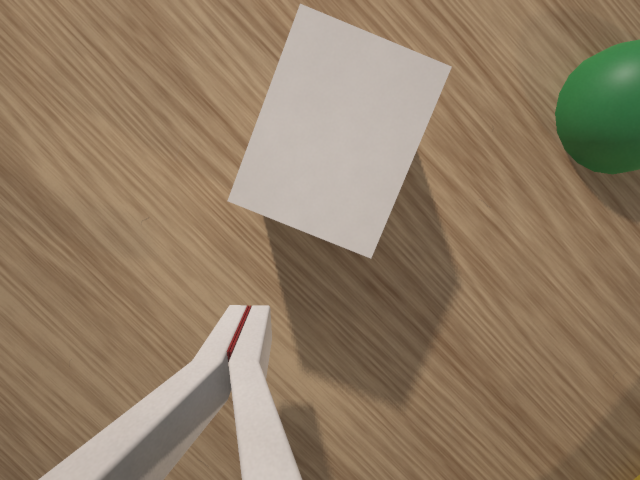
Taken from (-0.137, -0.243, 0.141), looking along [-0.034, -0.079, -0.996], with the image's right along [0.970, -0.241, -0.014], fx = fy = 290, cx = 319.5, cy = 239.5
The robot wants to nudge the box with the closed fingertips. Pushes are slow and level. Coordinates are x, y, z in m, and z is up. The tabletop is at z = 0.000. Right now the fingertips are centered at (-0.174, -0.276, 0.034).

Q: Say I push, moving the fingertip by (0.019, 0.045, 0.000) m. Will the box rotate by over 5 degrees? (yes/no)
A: yes
